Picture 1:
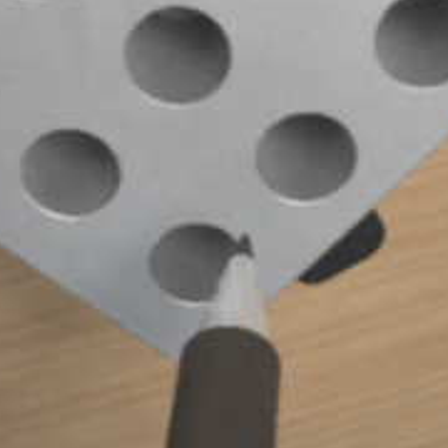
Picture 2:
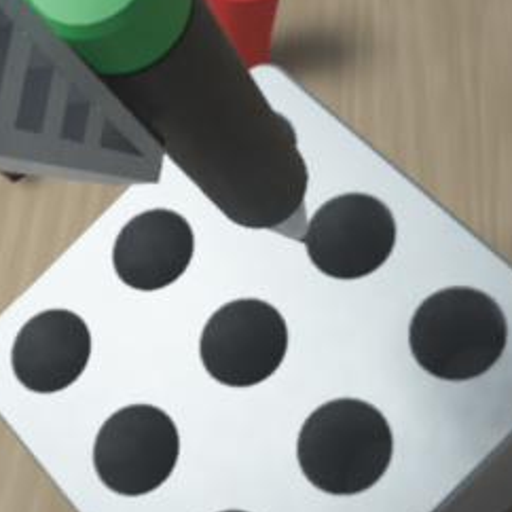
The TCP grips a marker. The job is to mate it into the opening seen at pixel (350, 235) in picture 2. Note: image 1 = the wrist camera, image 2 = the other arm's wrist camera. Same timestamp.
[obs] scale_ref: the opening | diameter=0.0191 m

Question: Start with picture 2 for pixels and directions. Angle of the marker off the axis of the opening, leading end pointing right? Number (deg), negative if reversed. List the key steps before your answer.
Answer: Leading end at x=306, y=240
50 mm back along its center line: x=228, y=140
If it were straight, that would be at x=210, y=107
The difference has a component of 17.5 px right
At about 6.82 px/mm, that's 17.5 / 6.82 = 2.6 mm
Its back end leans asin(2.6 / 50) = 3° that way, so its leading end points left
Answer: -3
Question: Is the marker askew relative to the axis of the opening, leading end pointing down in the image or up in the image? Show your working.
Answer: Leading end at x=306, y=240
50 mm back along its center line: x=228, y=140
If it were straight, that would be at x=210, y=107
The difference has a component of 33.9 px down in the image
At about 6.41 px/mm, that's 33.9 / 6.41 = 5.3 mm
Its back end leans asin(5.3 / 50) = 6° that way, so its leading end points up in the image
Answer: Up
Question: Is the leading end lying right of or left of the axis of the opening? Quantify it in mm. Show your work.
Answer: Leading end at x=306, y=240, opening at x=350, y=235
Gap along the axis ≈ 28.4 mm
Pushed straight in, it lands at x=342, y=291
Its miss has a component of 8.5 px left
Scale that way ≈ 4.68 px/mm
Offset = 8.5 / 4.68 = 1.8 mm
Answer: Left, 1.8 mm
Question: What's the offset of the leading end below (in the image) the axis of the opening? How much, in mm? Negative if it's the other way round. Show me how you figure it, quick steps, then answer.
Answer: Leading end at x=306, y=240, opening at x=350, y=235
Gap along the axis ≈ 28.4 mm
Pushed straight in, it lands at x=342, y=291
Its miss has a component of 54.8 px down in the image
Scale that way ≈ 4.46 px/mm
Offset = 54.8 / 4.46 = 12.3 mm
Answer: 12.3
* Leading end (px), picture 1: x=245, y=237
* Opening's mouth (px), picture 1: x=306, y=159
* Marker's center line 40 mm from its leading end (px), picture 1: x=226, y=398
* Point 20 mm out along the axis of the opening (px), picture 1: x=314, y=213
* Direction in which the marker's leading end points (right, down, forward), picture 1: [0.10, -0.60, 0.79]
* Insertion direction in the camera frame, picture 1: [0.00, -0.55, 0.83]
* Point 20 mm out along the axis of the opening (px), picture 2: x=326, y=196
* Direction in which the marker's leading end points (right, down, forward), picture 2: [0.22, 0.19, 0.96]
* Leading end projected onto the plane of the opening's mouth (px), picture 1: x=240, y=157
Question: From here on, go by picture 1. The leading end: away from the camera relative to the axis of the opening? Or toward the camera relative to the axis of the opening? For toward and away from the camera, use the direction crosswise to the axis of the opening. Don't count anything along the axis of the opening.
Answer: Toward
